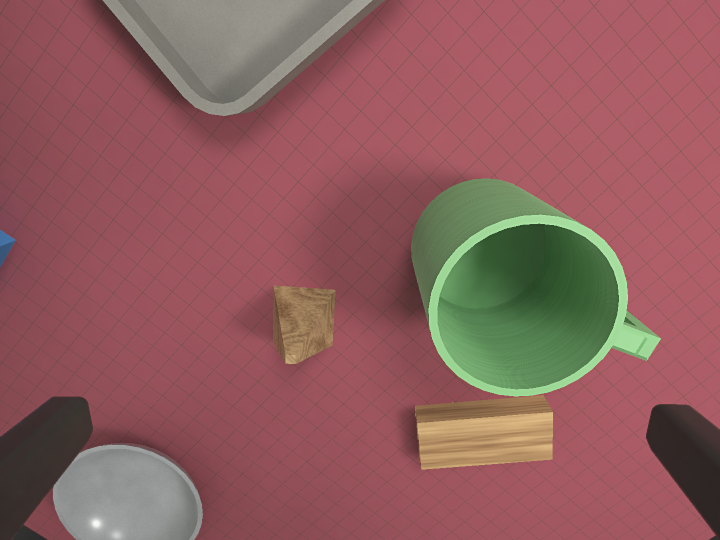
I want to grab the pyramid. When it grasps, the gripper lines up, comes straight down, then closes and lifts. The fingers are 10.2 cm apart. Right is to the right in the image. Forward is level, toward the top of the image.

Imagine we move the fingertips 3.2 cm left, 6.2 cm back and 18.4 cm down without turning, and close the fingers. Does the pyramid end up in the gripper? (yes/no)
yes
